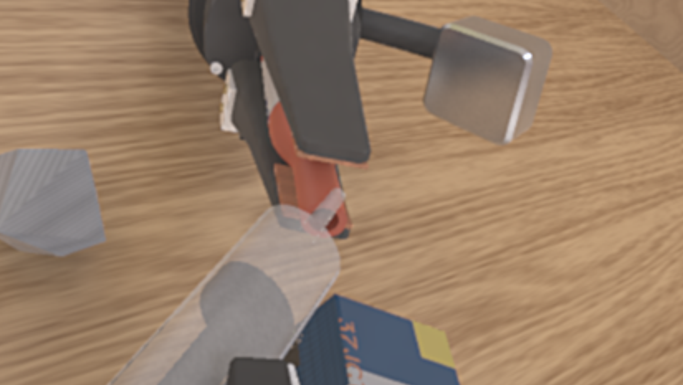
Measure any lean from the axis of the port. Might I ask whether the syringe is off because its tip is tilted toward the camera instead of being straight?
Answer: No
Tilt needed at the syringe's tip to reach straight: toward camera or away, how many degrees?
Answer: Toward, 12°
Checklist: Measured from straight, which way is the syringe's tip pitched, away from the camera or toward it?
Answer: The tip is pitched 12° away from the camera.
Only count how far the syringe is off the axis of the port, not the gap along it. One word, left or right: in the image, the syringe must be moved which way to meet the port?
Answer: left
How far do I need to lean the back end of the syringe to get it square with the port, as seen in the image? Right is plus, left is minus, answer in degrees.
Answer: 31°
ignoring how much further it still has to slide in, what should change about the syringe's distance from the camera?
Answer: make it farther
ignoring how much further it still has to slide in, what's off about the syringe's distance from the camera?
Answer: it's too close
